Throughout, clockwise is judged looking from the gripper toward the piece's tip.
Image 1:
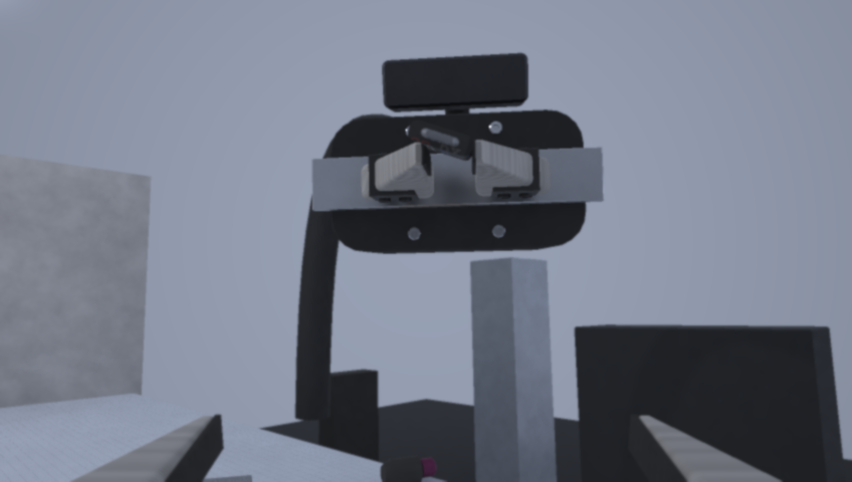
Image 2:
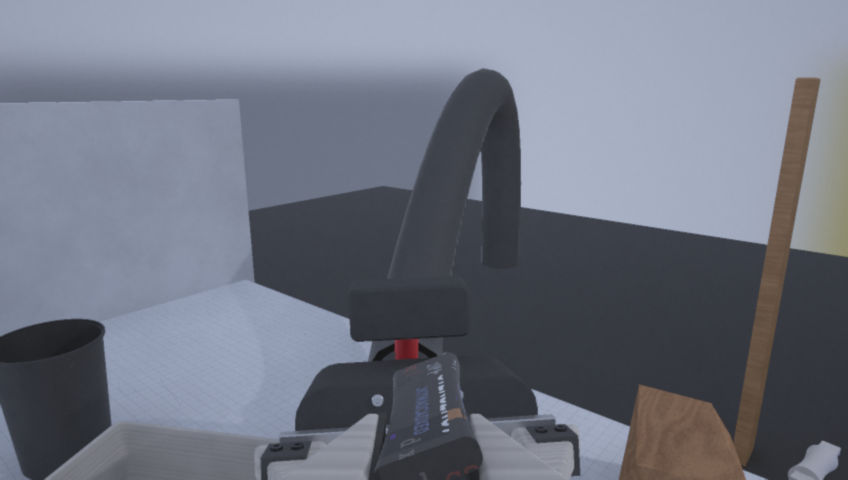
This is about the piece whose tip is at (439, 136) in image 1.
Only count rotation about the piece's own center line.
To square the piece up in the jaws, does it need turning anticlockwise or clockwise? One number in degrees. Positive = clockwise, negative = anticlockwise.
20
